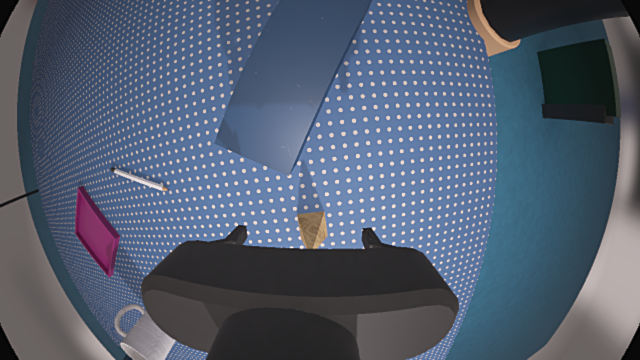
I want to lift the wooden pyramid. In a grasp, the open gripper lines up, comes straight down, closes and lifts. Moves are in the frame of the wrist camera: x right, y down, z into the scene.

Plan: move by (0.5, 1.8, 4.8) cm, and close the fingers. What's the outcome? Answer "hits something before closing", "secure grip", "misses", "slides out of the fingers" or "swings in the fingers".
secure grip

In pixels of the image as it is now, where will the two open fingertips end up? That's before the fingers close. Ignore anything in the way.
(269, 238) and (356, 239)
